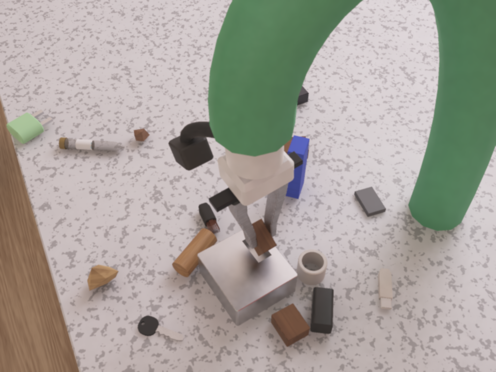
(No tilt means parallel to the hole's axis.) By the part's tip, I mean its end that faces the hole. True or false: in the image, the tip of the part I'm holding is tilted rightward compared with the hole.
False
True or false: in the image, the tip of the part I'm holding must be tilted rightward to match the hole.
True
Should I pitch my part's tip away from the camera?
No.
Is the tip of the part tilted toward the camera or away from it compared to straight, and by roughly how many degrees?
Away from the camera, 24°
